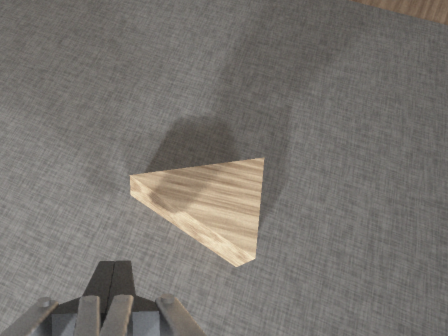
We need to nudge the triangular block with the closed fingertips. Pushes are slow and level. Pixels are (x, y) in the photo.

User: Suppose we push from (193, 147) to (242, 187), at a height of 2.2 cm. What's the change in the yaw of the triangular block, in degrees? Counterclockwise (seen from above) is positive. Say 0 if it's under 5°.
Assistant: -27

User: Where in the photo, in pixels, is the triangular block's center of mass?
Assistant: (208, 204)

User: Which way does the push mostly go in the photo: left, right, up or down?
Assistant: right
